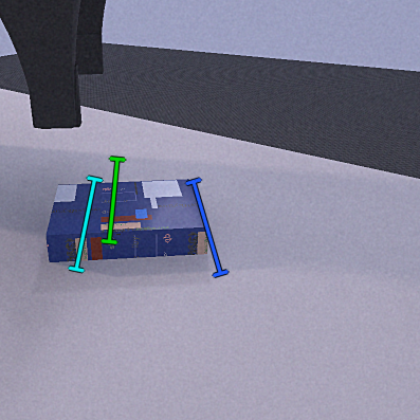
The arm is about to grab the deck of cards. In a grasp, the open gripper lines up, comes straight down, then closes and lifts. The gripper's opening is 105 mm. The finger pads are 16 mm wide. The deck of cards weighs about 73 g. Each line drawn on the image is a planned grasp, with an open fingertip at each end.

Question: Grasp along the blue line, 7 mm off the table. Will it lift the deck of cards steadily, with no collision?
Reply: Yes.
